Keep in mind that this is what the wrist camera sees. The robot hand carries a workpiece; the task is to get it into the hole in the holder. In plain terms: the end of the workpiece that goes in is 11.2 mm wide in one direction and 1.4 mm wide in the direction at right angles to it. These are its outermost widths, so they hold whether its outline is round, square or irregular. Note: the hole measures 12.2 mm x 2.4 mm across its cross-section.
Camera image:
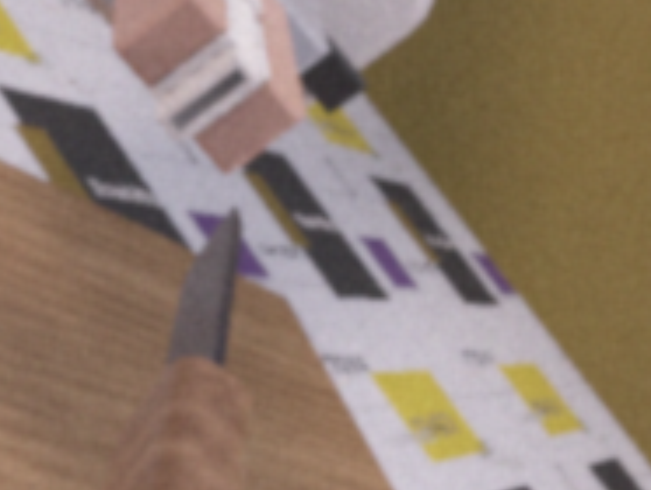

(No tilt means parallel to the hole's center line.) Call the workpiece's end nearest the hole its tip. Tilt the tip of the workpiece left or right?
Left

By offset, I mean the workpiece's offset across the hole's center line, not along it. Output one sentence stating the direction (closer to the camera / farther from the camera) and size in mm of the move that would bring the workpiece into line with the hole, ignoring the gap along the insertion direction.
Move it 7.0 mm closer to the camera.

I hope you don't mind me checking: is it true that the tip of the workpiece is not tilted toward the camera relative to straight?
Yes

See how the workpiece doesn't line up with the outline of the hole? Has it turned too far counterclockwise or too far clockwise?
counterclockwise
